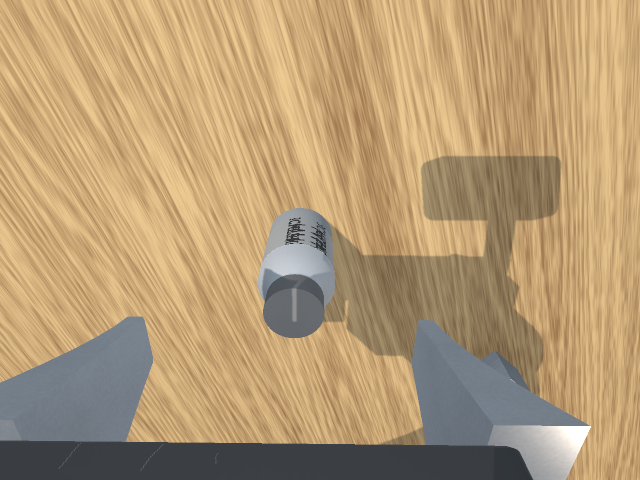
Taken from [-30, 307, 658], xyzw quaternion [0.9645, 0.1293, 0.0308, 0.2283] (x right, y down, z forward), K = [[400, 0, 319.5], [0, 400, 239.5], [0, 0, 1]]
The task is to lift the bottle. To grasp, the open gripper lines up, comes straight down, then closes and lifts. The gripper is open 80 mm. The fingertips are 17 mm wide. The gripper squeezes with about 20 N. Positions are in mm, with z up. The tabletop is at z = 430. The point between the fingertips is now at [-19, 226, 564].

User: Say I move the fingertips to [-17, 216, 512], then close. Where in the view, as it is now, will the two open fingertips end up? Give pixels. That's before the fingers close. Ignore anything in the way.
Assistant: [200, 276] and [386, 278]

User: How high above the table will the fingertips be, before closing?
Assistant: 82 mm

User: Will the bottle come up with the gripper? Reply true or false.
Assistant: false

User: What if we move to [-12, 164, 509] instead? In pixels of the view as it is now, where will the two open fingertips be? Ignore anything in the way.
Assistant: [195, 362] and [358, 364]
